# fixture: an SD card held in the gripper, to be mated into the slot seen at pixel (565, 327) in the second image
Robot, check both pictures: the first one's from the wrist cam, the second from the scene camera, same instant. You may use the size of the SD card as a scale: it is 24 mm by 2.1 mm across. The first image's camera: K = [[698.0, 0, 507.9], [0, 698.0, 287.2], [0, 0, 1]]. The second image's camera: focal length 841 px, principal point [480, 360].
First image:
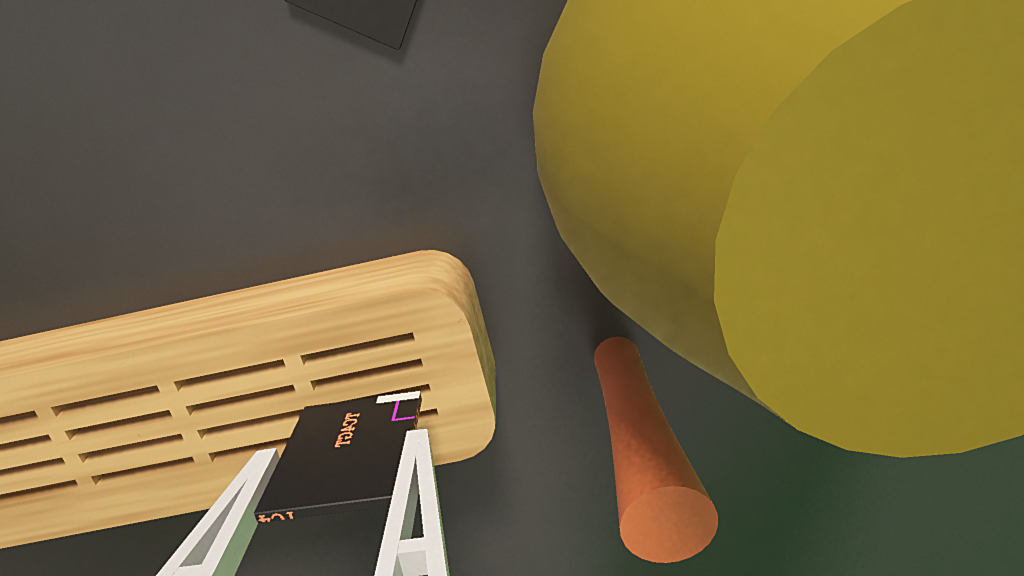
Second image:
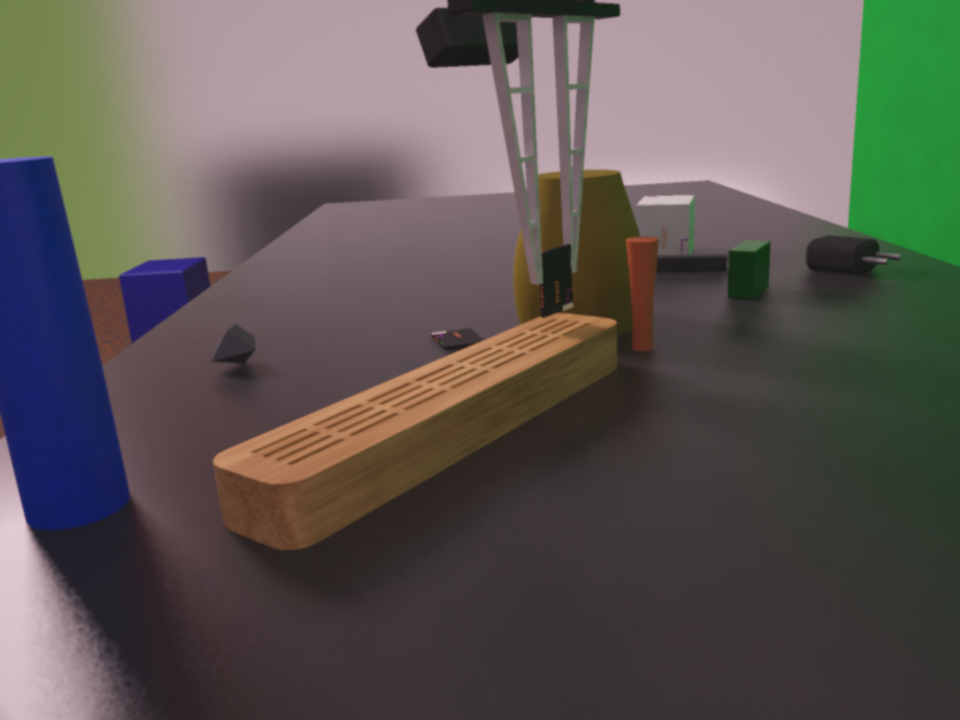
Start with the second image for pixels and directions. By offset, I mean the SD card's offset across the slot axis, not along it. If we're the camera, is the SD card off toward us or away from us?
away from us

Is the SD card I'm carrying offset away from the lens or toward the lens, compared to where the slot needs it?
It's offset away from the lens.
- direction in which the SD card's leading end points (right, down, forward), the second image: [0.07, 0.95, 0.29]
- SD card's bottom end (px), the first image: [363, 402]
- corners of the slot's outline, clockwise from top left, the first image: [319, 405], [428, 383], [432, 393], [323, 415]
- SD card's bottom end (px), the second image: [557, 312]
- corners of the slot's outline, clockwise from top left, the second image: [549, 333], [575, 321], [580, 321], [553, 334]
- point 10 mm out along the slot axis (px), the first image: [367, 426]

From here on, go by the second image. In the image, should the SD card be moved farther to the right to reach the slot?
Yes

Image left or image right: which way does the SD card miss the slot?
Image left
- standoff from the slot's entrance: 7.3 mm
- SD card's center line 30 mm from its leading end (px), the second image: [554, 252]

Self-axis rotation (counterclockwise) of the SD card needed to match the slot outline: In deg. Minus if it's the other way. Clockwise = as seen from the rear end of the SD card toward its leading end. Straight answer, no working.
4

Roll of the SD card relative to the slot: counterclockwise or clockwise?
clockwise
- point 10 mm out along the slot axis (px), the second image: [564, 307]
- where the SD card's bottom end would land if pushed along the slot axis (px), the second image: [557, 326]
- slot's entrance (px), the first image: [375, 399]
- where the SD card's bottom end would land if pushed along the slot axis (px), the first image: [369, 383]

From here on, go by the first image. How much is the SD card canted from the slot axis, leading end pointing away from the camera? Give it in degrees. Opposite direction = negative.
1

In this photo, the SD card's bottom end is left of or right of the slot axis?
left

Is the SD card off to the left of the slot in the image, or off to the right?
It's off to the left.
